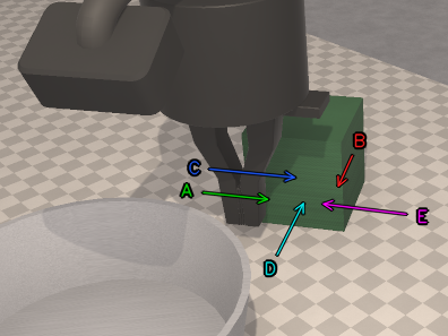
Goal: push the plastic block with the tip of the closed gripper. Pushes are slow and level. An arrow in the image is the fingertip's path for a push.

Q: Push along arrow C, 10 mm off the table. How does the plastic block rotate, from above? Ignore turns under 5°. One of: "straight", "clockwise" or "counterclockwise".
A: clockwise
